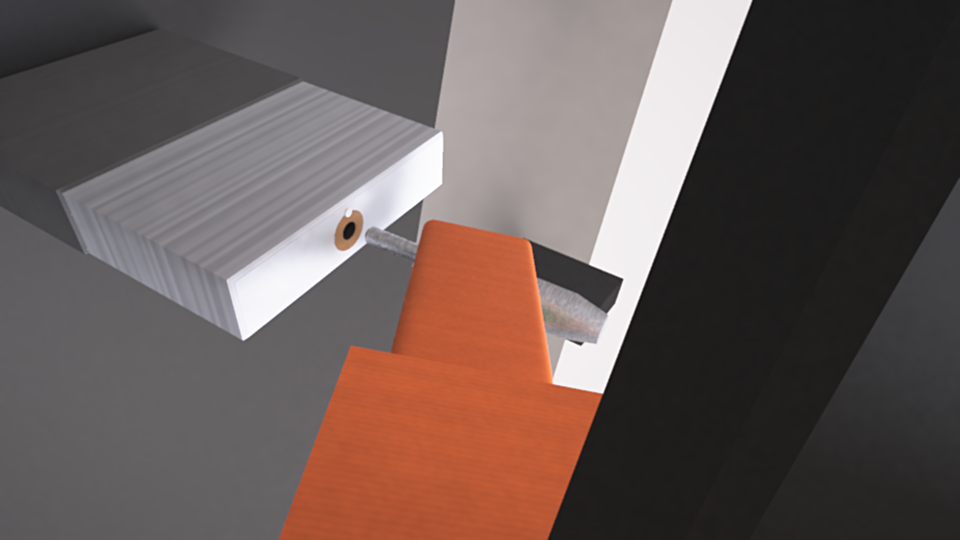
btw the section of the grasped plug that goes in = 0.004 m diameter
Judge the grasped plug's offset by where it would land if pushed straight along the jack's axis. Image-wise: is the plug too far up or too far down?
Too far up
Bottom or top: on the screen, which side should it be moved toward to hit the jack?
bottom
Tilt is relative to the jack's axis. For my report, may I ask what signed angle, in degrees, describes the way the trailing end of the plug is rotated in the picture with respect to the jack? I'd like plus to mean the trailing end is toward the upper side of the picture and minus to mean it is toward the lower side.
+2°
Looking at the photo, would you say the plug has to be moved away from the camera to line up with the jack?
No
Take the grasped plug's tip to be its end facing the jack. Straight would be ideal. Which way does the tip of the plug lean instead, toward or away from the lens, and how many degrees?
Toward the lens, 4°
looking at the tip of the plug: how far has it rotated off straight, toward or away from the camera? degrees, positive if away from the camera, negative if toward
-4°
